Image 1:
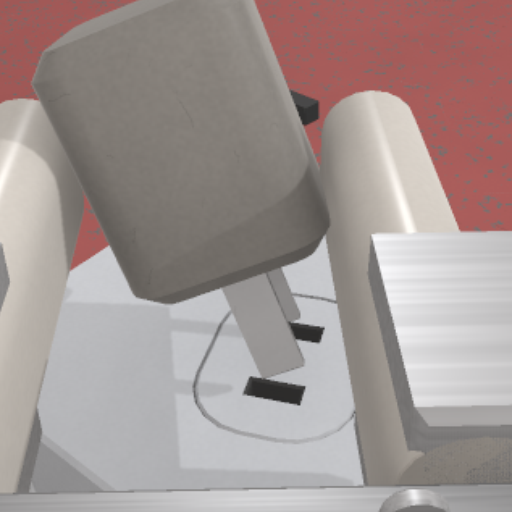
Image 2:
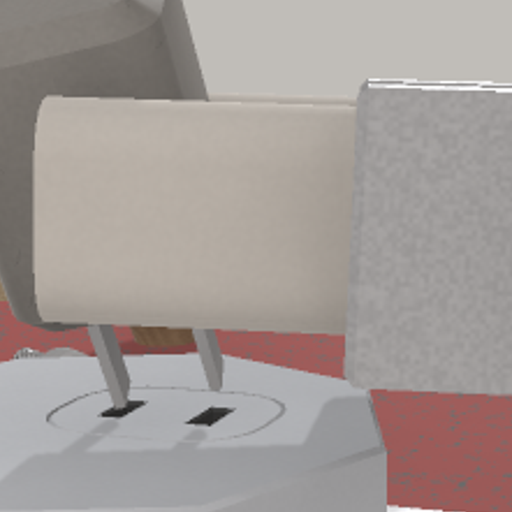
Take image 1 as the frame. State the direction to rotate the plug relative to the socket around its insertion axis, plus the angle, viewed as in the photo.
clockwise, 18°
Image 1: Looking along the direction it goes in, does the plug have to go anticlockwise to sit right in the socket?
No
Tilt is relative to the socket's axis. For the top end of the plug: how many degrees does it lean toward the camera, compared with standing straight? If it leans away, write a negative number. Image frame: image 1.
-11°
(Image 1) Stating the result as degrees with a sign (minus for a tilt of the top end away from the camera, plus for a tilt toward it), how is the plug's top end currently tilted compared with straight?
-11°
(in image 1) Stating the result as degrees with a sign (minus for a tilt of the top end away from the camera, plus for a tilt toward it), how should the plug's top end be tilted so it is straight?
+11°
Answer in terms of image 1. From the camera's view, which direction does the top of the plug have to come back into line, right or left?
Right
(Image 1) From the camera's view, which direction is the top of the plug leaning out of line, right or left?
Left
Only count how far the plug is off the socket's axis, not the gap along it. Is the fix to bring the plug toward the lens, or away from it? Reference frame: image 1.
Away from the lens, 1 mm.
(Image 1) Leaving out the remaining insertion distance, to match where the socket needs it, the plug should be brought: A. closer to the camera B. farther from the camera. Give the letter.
B
